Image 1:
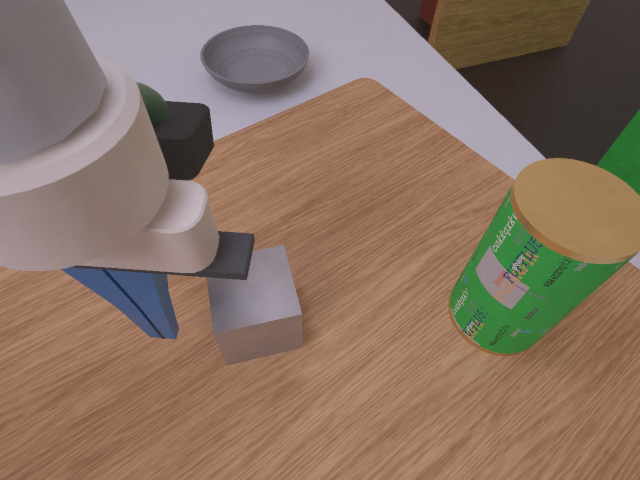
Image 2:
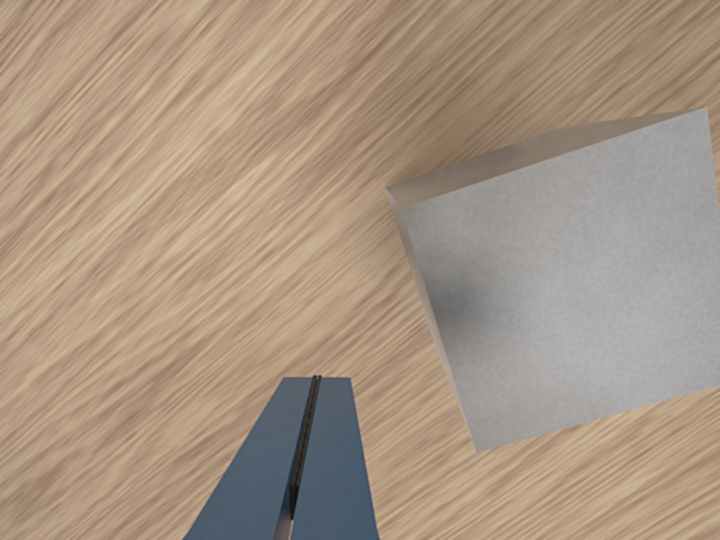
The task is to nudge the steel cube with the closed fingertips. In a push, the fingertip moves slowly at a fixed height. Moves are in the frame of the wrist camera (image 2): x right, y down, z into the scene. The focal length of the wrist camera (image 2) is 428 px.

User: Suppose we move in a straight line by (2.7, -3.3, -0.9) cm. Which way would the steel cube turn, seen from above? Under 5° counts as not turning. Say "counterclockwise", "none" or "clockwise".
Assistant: clockwise

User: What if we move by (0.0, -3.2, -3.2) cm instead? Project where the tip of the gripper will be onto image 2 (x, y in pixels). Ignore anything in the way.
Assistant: (296, 243)

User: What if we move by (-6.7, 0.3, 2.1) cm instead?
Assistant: (90, 379)
